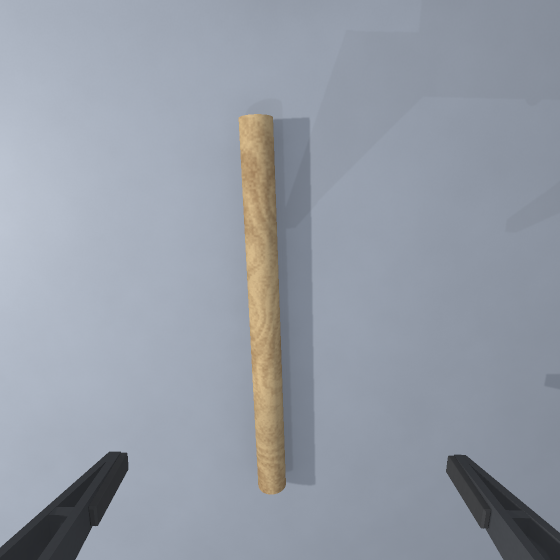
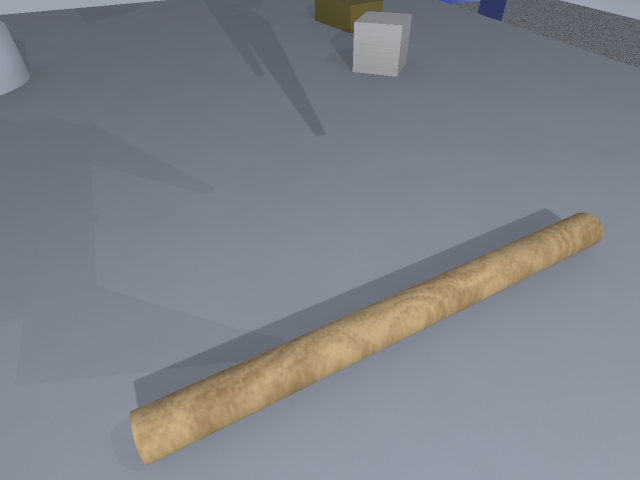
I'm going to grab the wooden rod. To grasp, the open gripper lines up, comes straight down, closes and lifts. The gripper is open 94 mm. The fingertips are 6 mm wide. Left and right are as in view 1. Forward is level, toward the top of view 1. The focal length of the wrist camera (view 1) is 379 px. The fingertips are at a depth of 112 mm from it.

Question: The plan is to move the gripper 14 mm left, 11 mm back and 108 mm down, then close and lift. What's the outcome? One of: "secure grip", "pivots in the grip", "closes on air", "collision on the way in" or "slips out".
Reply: secure grip

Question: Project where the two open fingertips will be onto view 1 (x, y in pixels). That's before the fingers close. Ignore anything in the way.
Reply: (176, 349) and (338, 351)

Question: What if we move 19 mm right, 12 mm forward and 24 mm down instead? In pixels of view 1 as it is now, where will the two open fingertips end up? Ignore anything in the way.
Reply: (206, 384) and (473, 387)

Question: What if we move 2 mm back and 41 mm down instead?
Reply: (167, 394) and (401, 397)

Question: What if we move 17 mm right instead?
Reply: (185, 459) and (501, 462)

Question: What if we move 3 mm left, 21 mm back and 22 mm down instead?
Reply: (148, 469) and (406, 472)
